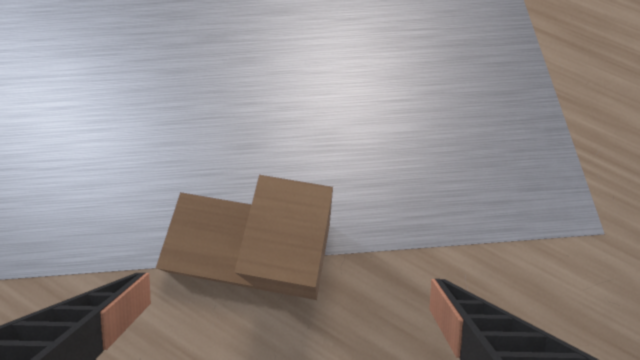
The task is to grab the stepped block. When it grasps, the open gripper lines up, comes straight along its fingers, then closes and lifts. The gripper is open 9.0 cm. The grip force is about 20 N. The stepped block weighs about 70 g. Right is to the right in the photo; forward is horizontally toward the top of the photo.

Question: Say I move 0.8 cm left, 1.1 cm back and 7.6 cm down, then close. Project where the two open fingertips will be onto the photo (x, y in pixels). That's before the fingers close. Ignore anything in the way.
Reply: (193, 327) and (376, 331)

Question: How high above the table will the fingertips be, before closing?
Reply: 1.1 cm

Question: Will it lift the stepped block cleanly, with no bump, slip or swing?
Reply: No

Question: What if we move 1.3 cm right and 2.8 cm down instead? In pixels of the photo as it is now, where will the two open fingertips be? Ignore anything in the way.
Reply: (213, 295) and (446, 300)
